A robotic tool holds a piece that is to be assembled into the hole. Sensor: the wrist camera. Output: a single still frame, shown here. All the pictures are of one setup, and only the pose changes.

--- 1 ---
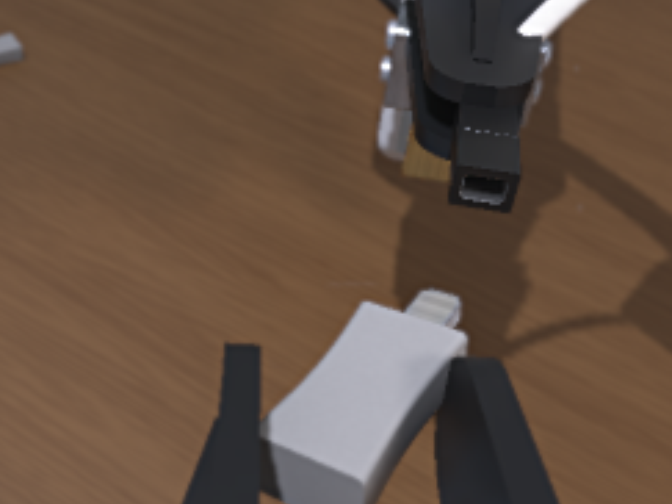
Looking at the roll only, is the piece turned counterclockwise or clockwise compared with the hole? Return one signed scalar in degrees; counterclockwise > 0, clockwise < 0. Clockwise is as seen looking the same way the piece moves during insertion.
7

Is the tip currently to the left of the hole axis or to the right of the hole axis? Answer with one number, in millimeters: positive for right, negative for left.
-4.3

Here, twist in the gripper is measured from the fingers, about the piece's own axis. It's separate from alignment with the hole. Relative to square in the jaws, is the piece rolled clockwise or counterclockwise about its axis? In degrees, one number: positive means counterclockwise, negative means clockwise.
7

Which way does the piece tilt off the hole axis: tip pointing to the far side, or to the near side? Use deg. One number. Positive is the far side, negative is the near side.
5

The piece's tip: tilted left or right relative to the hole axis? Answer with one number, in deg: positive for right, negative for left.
20

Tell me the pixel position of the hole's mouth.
[483, 189]

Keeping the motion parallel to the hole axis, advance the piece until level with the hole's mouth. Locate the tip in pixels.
[451, 186]

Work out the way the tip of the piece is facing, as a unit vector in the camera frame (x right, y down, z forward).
[0.56, -0.50, 0.66]

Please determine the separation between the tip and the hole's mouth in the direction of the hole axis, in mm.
25.3 mm

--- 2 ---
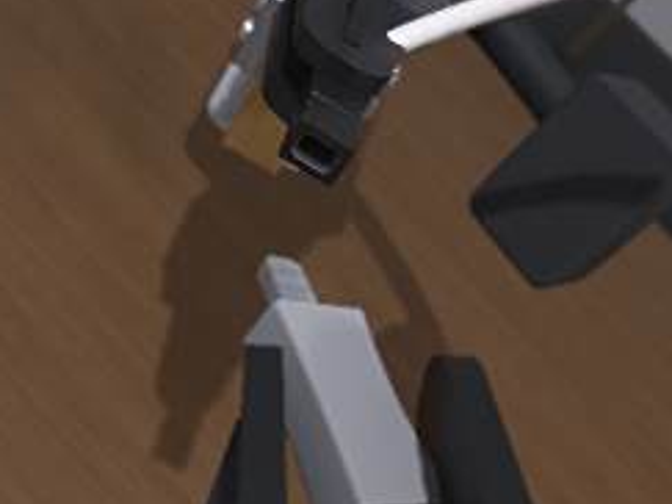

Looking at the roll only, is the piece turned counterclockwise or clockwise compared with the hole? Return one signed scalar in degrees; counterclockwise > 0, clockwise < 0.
0

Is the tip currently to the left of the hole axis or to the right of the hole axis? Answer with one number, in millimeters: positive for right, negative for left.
-0.9

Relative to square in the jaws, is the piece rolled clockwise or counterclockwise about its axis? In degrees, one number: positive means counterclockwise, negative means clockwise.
-28

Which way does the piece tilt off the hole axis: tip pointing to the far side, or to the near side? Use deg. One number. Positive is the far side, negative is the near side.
-13

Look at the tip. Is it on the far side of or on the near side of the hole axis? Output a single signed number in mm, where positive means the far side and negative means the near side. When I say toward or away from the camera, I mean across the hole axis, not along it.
2.8

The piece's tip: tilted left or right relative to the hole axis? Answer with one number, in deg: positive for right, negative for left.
-32

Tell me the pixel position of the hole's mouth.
[315, 154]

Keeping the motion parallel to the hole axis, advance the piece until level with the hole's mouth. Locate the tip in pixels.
[304, 170]

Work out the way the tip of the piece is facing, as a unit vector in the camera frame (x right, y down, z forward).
[-0.29, -0.75, 0.59]

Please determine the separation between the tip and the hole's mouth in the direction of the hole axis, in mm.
24.5 mm

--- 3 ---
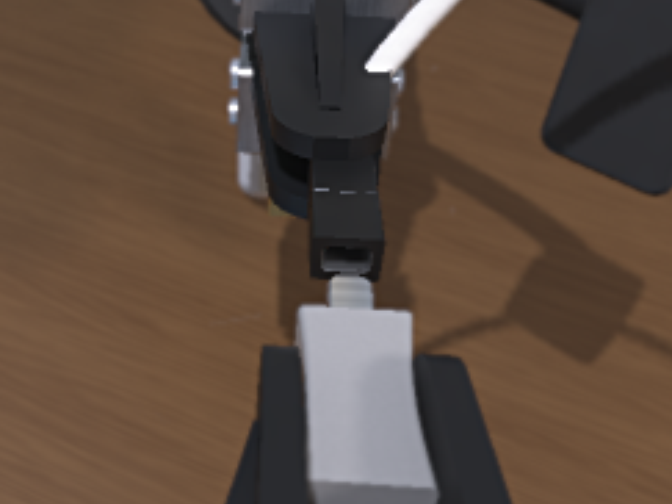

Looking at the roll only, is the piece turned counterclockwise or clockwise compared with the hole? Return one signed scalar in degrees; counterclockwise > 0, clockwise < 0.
0

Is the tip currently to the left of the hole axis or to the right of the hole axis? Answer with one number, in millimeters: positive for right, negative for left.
0.0

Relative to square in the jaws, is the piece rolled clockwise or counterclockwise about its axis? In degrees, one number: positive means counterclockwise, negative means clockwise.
1

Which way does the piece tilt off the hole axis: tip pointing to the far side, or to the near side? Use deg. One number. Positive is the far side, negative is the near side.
0

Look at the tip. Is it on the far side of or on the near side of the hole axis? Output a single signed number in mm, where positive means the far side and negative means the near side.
0.0

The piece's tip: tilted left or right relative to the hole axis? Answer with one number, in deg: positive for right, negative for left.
0

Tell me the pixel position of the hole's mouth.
[346, 259]

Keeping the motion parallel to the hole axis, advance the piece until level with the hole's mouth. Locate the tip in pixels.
[346, 259]

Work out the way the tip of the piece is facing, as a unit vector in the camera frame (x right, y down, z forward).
[0.07, -0.62, 0.78]

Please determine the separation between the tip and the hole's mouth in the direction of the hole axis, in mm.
4.5 mm

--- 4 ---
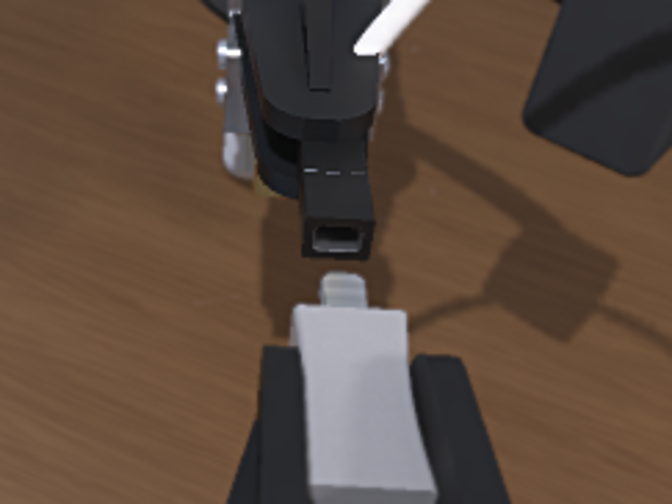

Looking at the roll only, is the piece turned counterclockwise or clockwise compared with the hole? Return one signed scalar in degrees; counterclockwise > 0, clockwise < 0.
0

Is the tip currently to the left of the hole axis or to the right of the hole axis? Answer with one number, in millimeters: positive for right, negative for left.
0.0

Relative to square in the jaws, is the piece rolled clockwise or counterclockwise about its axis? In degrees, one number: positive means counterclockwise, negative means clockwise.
0

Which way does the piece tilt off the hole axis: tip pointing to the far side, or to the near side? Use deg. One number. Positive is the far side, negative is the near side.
0

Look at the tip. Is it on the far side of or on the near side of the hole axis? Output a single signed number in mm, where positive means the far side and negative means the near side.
0.0

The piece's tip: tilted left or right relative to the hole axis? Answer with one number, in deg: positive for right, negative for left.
0

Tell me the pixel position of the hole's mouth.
[337, 239]

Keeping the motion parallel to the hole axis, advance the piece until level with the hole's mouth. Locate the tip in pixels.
[337, 239]

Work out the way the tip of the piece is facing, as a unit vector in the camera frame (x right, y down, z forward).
[0.04, -0.64, 0.77]

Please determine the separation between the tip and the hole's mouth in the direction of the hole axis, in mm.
8.0 mm

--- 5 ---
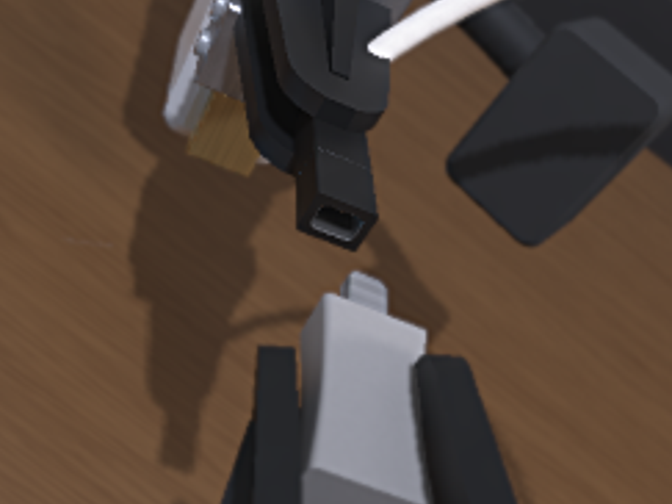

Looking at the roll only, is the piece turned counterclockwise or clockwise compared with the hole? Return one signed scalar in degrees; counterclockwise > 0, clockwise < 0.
3

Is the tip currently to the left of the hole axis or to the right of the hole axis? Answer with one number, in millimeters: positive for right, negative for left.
2.5

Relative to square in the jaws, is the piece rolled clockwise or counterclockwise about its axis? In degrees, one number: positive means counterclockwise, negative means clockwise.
-19

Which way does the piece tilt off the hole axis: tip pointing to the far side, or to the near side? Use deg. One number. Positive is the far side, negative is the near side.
2

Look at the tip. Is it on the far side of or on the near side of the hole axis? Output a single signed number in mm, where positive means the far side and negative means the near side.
1.4

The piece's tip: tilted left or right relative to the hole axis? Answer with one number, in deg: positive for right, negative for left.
5

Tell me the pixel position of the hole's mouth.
[337, 223]

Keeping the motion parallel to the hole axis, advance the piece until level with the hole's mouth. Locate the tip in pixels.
[358, 230]

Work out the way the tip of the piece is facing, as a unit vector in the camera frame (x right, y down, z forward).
[0.14, -0.63, 0.76]

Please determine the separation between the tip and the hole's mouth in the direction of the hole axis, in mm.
10.2 mm

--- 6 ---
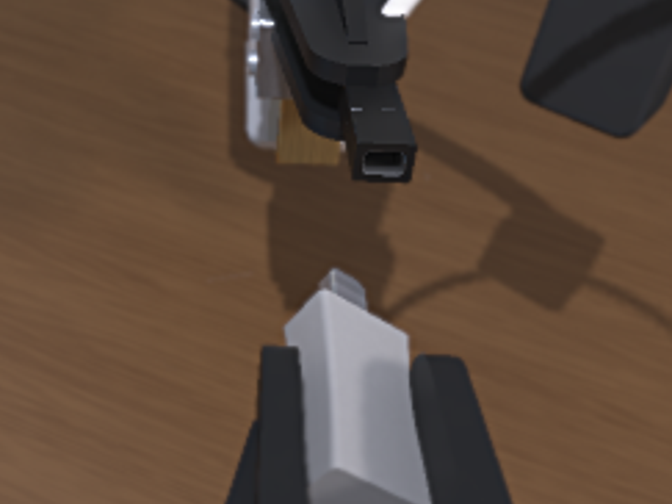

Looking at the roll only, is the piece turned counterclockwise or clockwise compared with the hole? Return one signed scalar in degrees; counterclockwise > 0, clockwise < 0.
-31

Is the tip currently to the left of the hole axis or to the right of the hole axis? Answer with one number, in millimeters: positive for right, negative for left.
-8.4

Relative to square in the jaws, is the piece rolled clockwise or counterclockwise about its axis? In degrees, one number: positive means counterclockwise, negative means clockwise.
-31

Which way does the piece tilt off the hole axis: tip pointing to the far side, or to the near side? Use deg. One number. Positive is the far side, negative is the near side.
-1

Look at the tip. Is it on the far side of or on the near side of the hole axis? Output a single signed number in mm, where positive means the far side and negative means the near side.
-3.3

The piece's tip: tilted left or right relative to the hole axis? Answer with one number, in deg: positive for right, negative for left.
2

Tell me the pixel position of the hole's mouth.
[384, 163]

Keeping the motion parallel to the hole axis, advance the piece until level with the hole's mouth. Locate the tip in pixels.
[322, 157]

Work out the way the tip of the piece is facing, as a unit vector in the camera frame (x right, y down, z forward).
[0.04, -0.64, 0.77]

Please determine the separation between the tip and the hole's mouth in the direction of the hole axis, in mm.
28.6 mm

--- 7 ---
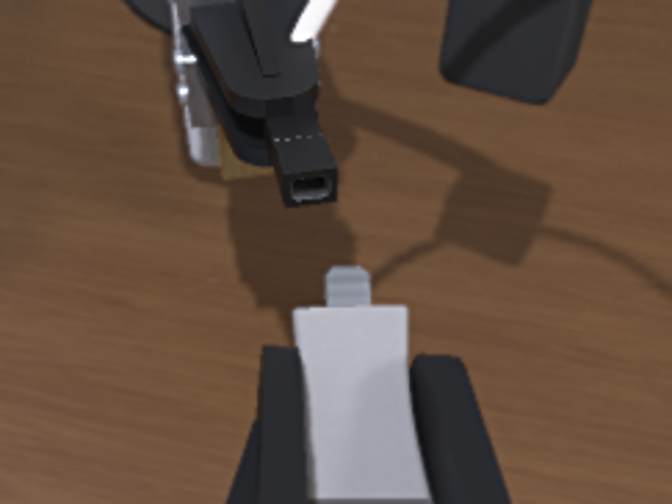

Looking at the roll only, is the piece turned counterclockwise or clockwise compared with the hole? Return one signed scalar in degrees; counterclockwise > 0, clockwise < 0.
2

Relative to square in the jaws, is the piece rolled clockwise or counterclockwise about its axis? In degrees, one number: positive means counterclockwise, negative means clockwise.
8

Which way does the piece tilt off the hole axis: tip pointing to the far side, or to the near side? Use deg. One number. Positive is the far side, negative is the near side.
-1

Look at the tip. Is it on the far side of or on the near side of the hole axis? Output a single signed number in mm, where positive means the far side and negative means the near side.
-11.9

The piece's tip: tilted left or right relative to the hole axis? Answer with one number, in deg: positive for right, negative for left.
11

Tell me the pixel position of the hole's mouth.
[310, 188]

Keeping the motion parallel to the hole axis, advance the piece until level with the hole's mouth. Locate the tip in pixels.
[294, 124]

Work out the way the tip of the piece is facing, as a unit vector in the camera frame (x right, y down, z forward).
[0.06, -0.69, 0.72]

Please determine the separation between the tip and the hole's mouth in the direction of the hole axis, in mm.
36.0 mm

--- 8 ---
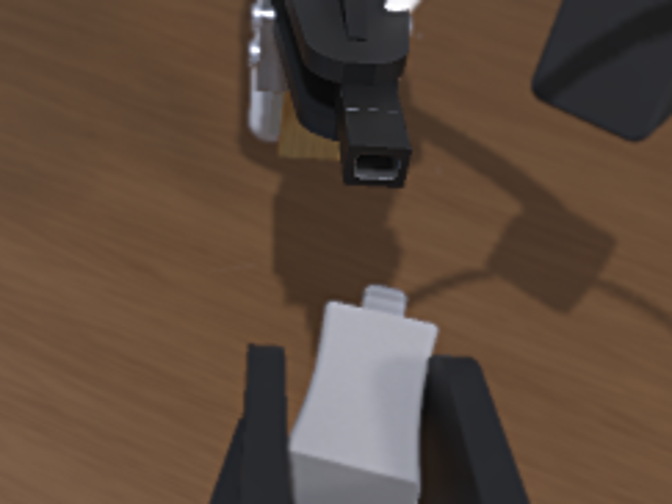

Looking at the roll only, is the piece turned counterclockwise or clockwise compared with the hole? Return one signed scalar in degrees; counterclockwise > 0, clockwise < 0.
-1

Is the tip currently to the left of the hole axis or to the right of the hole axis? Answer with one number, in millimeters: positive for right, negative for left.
-1.4

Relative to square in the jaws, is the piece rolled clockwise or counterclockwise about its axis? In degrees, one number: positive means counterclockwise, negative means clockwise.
-3

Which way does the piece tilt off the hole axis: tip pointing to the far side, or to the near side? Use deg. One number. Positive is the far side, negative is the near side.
9

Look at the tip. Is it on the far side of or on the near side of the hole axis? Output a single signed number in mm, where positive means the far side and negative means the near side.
2.0

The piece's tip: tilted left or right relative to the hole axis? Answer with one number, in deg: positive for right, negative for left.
11

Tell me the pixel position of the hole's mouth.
[376, 167]

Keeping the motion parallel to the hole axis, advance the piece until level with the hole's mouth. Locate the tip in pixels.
[368, 181]

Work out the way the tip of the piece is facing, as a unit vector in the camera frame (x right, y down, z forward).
[0.26, -0.54, 0.80]

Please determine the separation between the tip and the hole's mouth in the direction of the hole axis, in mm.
24.7 mm
